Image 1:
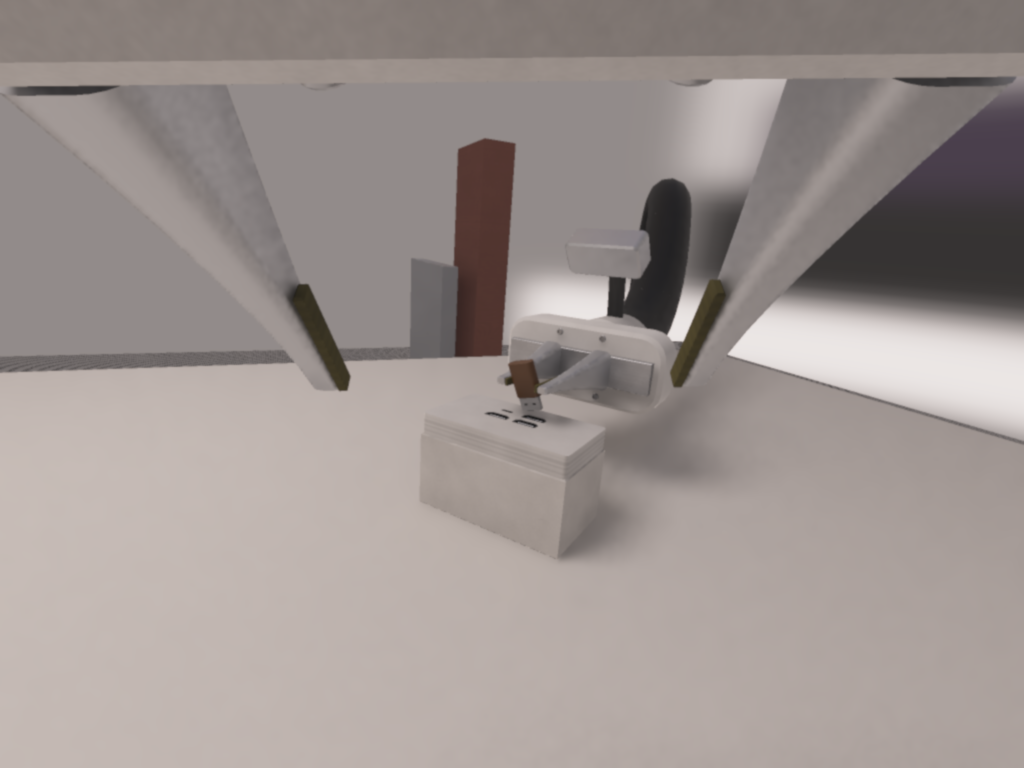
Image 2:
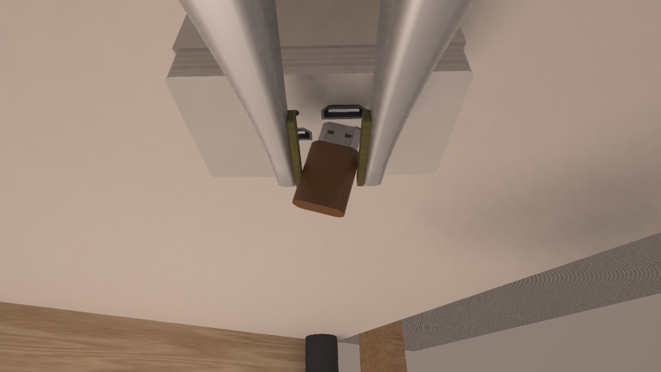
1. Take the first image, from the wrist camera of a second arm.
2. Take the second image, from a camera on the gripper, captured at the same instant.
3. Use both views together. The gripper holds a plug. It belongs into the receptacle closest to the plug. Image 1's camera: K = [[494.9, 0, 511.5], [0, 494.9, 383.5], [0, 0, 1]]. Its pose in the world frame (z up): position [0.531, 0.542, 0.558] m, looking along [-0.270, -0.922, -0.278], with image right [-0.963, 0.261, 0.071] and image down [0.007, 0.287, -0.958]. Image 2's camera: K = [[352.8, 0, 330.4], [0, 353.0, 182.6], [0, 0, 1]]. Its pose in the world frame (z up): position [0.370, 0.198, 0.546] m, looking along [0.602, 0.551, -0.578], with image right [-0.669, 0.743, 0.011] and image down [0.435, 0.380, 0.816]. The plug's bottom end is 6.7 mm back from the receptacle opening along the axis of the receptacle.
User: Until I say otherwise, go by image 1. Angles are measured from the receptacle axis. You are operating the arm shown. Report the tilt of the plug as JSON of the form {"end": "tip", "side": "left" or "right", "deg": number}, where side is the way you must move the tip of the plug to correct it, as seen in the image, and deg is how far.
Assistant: {"end": "tip", "side": "left", "deg": 19}

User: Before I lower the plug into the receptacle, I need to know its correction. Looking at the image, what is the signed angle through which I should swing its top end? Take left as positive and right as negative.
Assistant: -19°

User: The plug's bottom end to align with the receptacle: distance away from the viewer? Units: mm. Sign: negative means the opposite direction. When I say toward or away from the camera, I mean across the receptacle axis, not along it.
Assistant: 1

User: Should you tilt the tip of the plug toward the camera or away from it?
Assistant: toward

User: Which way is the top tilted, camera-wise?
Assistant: Toward the camera.
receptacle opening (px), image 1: [534, 418]
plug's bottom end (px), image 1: [533, 408]
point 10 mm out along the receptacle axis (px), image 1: [535, 403]
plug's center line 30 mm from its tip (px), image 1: [521, 364]
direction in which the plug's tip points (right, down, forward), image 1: [0.27, 0.92, 0.28]
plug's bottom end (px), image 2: [342, 127]
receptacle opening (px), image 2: [343, 112]
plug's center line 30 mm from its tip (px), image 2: [319, 204]
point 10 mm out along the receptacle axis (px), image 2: [344, 132]
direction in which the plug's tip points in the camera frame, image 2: [0.26, -0.88, 0.39]
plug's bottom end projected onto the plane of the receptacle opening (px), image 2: [341, 114]
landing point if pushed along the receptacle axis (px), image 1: [532, 418]

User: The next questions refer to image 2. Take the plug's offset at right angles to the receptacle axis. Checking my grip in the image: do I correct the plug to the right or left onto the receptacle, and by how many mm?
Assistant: Right, 1 mm

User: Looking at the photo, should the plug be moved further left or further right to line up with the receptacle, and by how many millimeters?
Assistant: Further right, 1 mm
